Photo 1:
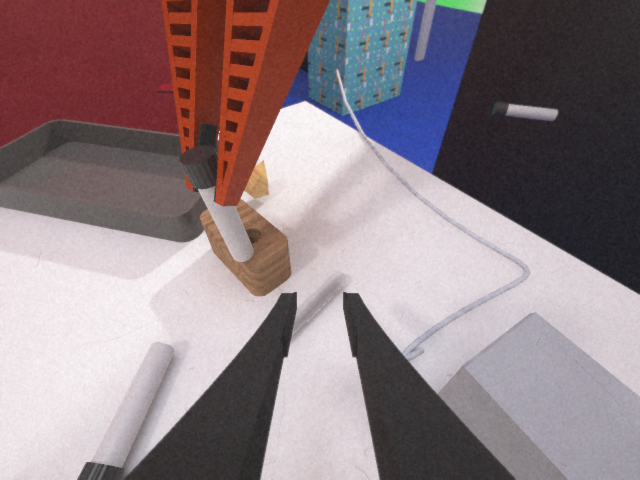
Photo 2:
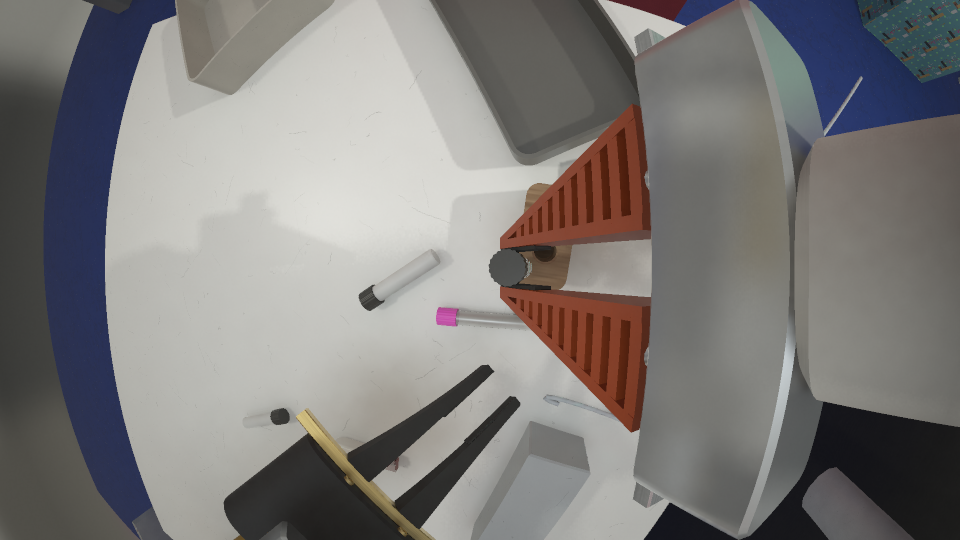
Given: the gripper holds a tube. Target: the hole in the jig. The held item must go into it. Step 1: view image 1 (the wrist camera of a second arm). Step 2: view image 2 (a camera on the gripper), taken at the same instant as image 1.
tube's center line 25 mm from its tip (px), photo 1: (227, 218)
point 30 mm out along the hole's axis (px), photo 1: (239, 190)
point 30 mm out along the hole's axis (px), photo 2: (547, 255)
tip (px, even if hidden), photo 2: (522, 267)
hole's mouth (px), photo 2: (545, 251)

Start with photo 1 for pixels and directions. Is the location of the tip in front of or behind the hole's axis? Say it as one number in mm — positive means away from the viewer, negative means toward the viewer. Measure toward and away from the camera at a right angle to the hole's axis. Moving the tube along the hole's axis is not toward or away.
-14

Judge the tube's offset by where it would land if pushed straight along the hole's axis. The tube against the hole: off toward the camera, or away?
toward the camera
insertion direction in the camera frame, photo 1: [0.00, 0.68, 0.73]
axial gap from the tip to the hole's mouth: 1 mm
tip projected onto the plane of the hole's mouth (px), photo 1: (244, 255)
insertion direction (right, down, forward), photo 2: [0.15, -0.12, 0.98]
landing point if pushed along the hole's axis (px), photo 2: (522, 267)

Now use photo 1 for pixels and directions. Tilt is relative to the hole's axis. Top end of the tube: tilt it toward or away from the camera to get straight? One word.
toward

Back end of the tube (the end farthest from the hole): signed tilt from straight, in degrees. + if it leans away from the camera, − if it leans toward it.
3.3°
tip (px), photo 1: (243, 254)
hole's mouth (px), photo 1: (250, 234)
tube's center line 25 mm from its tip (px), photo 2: (516, 267)
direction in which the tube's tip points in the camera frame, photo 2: [0.21, -0.01, 0.98]

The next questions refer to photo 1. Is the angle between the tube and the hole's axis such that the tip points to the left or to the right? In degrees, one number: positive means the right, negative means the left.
6.5

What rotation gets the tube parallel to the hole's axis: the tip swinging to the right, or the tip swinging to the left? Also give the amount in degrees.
left, 6.5°
